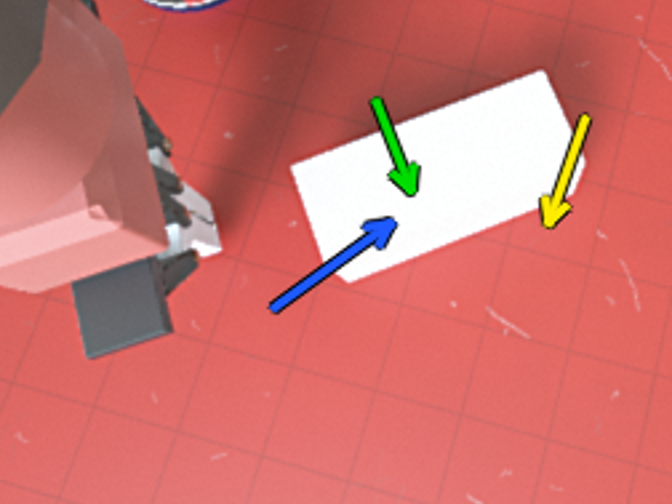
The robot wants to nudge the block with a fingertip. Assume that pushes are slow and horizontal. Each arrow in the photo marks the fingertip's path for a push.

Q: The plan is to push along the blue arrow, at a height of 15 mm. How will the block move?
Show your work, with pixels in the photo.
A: The push goes from [274, 307] to [390, 223].
In the photo, it goes mostly right.
The center of mass is at [441, 180]. Projected to the push's height, it's at [442, 185].
The push's line passes through the center of mass.
Pushing right, through the center of mass, slides it with almost no turn.
Answer: It slides along with almost no turn.
